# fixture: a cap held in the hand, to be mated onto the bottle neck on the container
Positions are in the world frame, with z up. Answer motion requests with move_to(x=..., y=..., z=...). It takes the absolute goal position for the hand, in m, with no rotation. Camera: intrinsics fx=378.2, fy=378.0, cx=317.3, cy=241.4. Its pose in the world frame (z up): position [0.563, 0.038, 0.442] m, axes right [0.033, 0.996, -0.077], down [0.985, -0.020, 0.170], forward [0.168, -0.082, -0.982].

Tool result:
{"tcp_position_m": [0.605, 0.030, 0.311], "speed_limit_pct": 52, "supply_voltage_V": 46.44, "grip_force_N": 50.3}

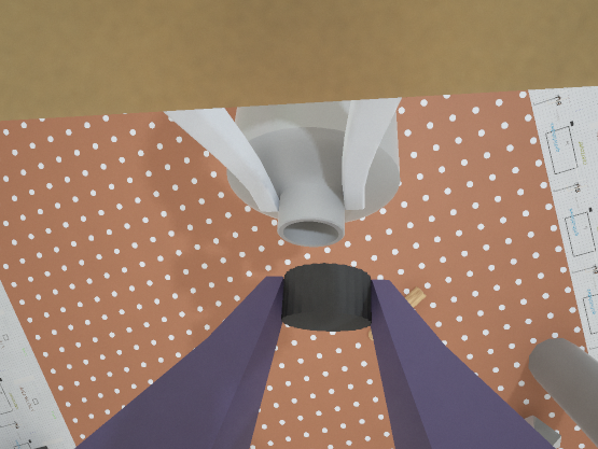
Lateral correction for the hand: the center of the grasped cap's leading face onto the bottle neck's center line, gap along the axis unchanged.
move_to(x=0.605, y=0.023, z=0.311)
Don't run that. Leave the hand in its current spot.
move_to(x=0.605, y=0.030, z=0.311)
